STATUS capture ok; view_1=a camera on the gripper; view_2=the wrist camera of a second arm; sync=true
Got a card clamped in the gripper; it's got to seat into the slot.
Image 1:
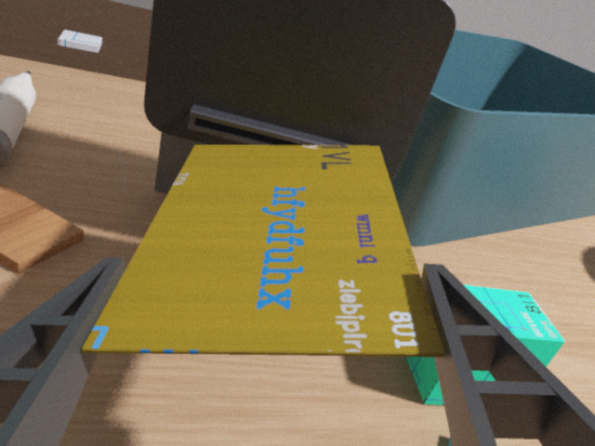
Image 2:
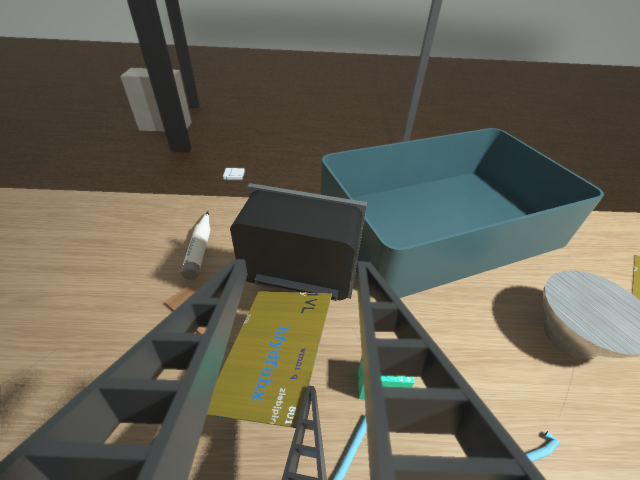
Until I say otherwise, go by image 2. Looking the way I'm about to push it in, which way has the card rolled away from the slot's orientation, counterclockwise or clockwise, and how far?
Counterclockwise, 15°.

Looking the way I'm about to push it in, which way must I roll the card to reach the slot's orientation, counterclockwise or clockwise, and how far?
Clockwise, 15°.

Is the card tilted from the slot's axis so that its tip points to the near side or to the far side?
far side

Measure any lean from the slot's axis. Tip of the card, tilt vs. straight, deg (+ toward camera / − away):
-2°
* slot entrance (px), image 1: [286, 144]
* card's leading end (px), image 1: [286, 146]
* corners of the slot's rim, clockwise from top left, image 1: [195, 117], [377, 163], [374, 171], [193, 125]
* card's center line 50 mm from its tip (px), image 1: [276, 232]
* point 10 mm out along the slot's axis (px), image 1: [285, 158]
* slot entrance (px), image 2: [295, 290]
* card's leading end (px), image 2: [294, 292]
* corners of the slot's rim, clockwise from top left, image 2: [256, 281], [334, 297], [334, 299], [257, 283]
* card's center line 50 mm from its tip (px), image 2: [270, 356]
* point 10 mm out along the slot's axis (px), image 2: [291, 301]
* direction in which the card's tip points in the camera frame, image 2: [0.21, -0.63, 0.75]
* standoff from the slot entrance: 0.0025 m
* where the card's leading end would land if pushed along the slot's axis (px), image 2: [295, 289]
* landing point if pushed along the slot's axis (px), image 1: [287, 143]
